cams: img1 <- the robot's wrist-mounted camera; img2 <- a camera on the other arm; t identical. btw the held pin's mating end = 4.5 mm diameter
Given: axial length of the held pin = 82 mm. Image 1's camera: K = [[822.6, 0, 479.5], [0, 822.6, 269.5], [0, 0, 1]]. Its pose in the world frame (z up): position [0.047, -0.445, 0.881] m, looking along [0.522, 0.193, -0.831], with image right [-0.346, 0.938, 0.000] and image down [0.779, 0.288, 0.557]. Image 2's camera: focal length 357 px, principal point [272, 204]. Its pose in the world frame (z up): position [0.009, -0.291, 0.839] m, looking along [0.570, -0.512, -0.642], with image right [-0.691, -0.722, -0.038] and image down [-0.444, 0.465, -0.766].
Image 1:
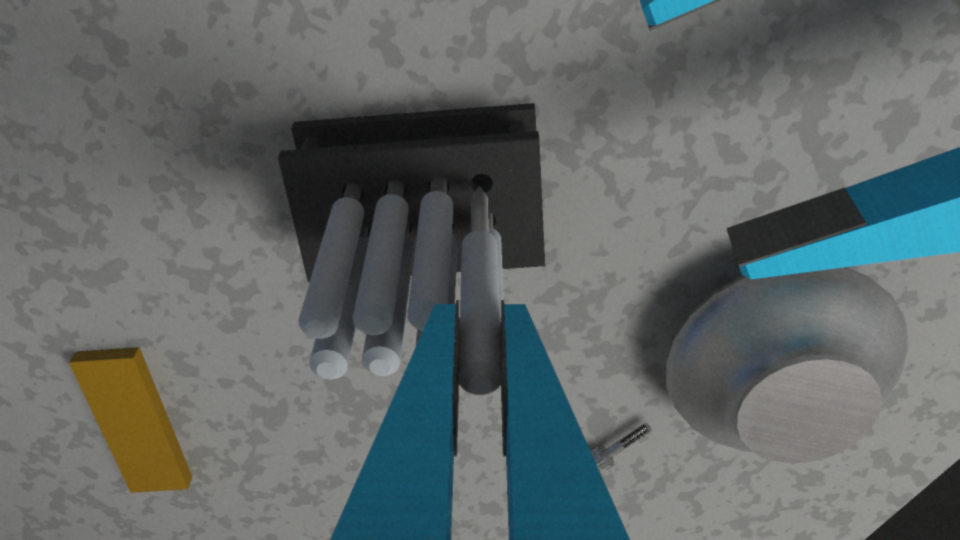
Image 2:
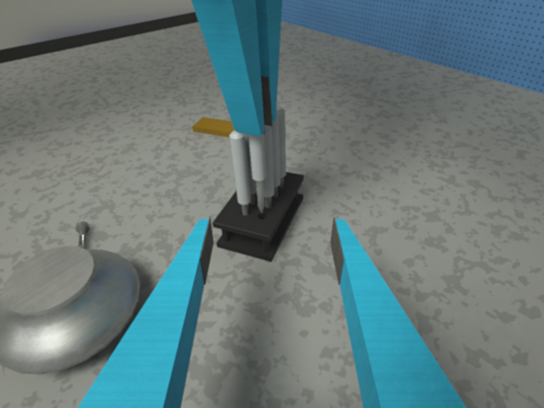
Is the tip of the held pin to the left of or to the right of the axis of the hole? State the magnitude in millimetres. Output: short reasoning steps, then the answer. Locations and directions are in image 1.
Tip at [479, 187], hole at [481, 183]
Gap along the axis ≈ 2.1 mm
Pushed straight in, it lands at [479, 184]
Its miss has a component of 2.2 px left
Scale that way ≈ 3.58 px/mm
Offset = 2.2 / 3.58 = 0.6 mm
Answer: left, 0.6 mm
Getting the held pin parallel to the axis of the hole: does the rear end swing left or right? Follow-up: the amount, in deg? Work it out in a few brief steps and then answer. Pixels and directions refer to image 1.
Tip at [479, 187]
50 mm back along its center line: [479, 291]
If it were straight, that would be at [479, 291]
The difference has a component of 0.4 px right
At about 4.4 px/mm, that's 0.4 / 4.4 = 0.1 mm
Its rear end leans asin(0.1 / 50) = 0° that way
Answer: 0°
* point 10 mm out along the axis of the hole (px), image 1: [481, 201]
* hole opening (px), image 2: [261, 216]
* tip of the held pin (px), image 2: [262, 213]
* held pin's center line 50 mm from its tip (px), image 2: [257, 149]
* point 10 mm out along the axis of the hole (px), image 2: [261, 204]
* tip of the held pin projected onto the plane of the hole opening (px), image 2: [262, 215]
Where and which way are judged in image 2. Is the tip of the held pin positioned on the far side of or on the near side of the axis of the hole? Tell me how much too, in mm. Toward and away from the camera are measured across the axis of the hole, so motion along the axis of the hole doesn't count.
far side, 0.6 mm
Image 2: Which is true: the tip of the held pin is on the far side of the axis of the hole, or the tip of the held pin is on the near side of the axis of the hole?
far side
